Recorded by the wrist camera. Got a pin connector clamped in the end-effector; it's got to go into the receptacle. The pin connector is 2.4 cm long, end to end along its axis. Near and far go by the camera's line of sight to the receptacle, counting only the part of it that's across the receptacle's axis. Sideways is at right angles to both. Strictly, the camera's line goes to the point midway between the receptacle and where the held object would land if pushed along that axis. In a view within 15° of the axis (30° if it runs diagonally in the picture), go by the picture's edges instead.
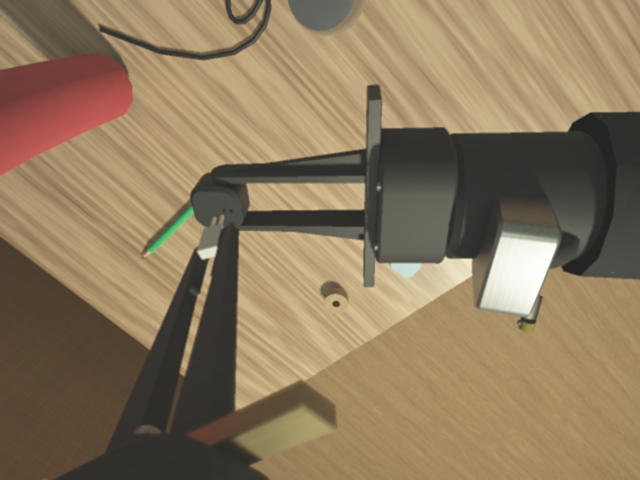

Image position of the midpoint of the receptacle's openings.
[227, 210]
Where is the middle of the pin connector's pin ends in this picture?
[218, 217]
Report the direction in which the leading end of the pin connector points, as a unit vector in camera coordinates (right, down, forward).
[-0.04, -0.61, 0.79]
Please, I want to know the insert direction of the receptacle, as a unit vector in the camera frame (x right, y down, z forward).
[0.12, -0.61, 0.79]
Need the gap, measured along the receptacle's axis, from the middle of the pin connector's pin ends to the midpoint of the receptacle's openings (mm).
27.7
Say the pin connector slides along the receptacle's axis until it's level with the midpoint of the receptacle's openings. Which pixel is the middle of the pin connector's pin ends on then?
[236, 183]
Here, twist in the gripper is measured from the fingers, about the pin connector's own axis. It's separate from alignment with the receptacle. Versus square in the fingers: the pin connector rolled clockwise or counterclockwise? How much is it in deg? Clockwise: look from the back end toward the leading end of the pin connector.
Can't tell exactly from this view: probably between 46.0° clockwise and 13.0° clockwise. A closer look or another angle would help.
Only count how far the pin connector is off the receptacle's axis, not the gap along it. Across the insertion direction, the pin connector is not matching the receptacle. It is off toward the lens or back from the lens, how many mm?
Toward the lens, 16.9 mm.
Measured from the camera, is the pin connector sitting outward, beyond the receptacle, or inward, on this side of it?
Inward
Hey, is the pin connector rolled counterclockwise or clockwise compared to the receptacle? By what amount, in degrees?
Unclear from this view: probably between 6.0° counterclockwise and 39.0° counterclockwise. I'd look again from closer, or from another side.
